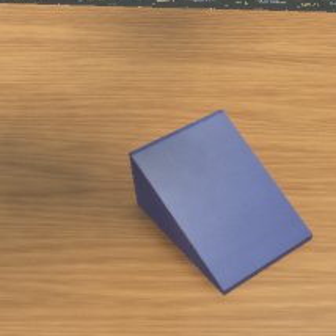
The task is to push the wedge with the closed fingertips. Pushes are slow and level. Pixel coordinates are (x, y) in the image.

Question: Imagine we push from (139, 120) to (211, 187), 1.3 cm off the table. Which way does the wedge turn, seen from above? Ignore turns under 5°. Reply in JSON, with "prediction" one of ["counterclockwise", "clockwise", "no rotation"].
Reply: {"prediction": "no rotation"}
